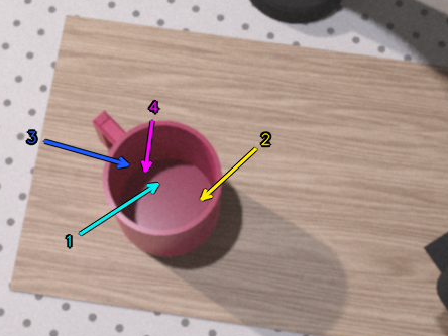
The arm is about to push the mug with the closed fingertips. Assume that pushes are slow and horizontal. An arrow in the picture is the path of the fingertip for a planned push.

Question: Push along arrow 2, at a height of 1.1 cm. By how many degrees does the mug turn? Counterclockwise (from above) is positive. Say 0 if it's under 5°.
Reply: -16
